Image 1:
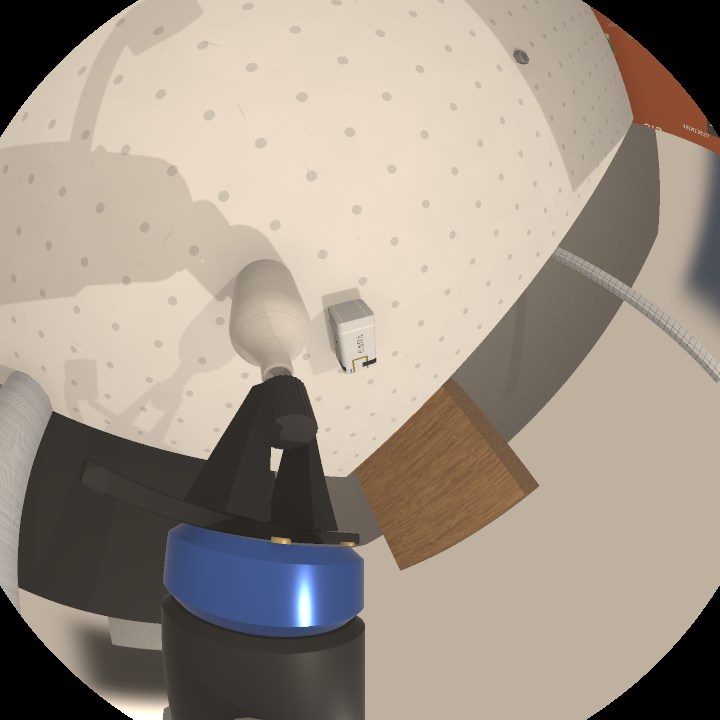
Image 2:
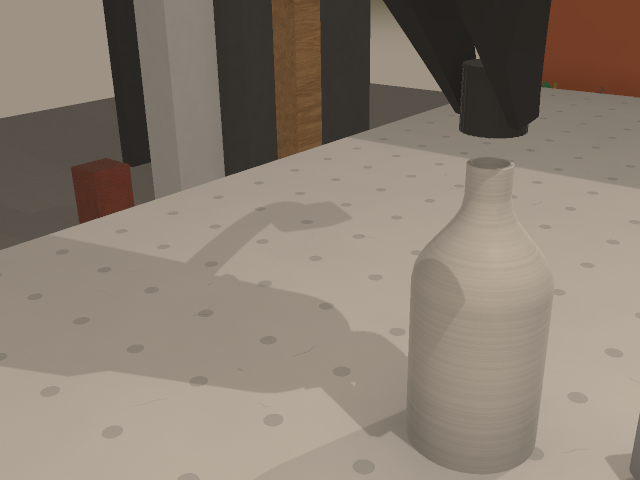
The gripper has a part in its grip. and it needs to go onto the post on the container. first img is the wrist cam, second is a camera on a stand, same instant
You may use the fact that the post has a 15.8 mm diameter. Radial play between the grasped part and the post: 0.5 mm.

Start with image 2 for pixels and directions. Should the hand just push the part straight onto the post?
Yes. It's lined up and straight, so push it straight on.
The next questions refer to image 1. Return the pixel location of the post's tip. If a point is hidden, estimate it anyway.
[278, 377]
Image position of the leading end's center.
[281, 394]
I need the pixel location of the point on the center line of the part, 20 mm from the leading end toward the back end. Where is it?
[289, 429]
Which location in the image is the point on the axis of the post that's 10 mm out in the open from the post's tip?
[281, 392]
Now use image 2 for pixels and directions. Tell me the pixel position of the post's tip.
[490, 162]
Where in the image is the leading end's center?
[492, 130]
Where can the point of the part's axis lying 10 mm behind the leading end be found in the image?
[495, 99]
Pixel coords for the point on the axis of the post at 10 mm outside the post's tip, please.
[492, 133]
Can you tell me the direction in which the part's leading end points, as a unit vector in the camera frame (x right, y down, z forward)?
[0.02, 0.93, 0.38]
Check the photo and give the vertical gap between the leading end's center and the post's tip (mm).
11.0 mm
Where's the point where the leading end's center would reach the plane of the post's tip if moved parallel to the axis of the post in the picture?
[490, 162]
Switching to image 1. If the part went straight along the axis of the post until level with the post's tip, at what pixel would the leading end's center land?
[278, 377]
